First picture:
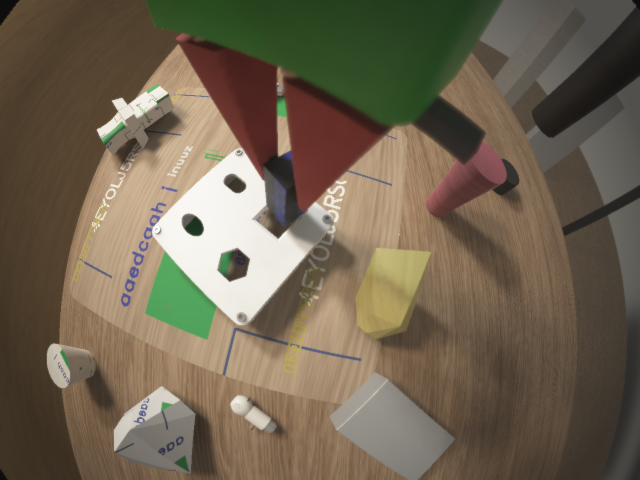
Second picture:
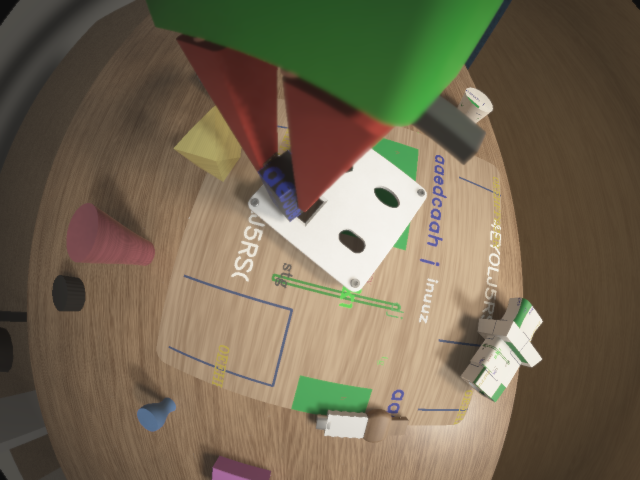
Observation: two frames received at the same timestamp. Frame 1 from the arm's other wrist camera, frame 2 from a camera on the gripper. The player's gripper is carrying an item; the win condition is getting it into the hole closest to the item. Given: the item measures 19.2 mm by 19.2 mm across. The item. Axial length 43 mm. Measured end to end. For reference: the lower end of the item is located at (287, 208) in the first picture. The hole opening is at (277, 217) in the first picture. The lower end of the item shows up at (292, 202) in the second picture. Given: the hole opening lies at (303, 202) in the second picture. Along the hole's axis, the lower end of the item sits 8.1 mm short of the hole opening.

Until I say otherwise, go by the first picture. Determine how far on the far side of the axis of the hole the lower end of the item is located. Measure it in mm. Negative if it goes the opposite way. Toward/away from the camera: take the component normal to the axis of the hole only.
3
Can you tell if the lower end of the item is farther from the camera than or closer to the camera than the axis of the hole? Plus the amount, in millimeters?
Farther, 3 mm
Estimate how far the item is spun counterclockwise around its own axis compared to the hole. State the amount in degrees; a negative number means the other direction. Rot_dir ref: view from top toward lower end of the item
-11.3
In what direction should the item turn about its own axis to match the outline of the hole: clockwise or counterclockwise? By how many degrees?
Counterclockwise, 11.3°
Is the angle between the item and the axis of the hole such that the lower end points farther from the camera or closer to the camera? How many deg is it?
Closer, 1.2°
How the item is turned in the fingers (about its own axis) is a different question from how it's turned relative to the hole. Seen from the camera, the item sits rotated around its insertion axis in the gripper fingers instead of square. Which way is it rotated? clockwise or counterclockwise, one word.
clockwise
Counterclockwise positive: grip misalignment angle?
-11.3°
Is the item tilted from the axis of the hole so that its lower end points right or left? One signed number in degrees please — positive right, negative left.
-1.6
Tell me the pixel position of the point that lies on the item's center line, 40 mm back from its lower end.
(289, 171)
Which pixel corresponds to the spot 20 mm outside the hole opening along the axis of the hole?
(275, 203)
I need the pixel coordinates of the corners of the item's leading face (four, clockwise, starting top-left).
(266, 205), (289, 190), (307, 211), (284, 227)
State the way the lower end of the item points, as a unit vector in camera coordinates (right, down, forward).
[-0.17, 0.32, 0.93]
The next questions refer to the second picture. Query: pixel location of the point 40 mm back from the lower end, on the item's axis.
(284, 175)
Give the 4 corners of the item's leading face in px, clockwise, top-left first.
(272, 201), (295, 183), (313, 204), (289, 222)
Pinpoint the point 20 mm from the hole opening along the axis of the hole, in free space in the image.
(301, 190)
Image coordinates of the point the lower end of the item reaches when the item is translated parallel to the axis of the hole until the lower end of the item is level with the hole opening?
(293, 207)
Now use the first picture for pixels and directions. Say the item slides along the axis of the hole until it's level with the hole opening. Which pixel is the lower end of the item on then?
(287, 213)
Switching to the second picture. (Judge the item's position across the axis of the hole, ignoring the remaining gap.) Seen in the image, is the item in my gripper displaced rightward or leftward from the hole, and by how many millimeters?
Leftward, 7 mm
